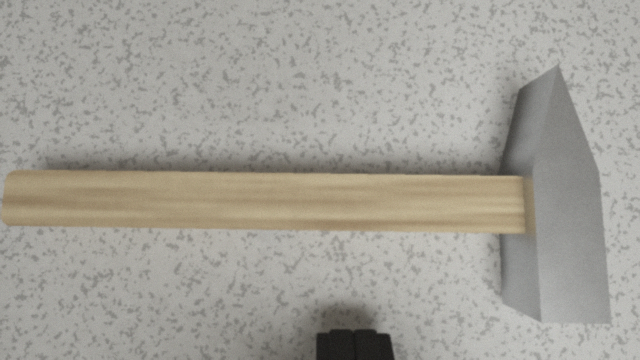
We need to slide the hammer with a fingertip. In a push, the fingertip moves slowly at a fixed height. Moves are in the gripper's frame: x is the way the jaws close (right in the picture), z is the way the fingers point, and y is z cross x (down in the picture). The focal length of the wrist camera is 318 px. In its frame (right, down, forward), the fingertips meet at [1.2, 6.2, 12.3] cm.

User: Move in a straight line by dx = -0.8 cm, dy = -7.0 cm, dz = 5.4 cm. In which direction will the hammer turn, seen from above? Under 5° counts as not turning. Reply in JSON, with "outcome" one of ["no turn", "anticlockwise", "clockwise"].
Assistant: {"outcome": "clockwise"}

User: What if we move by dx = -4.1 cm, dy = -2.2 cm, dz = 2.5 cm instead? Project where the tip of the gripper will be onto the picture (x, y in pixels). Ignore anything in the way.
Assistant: [252, 251]
